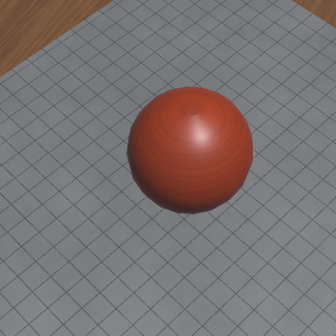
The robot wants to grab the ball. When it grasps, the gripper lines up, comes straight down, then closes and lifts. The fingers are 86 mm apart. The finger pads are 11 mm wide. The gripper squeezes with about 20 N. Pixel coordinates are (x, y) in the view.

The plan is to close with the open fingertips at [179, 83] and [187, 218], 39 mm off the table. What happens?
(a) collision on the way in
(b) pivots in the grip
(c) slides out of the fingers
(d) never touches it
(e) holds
e
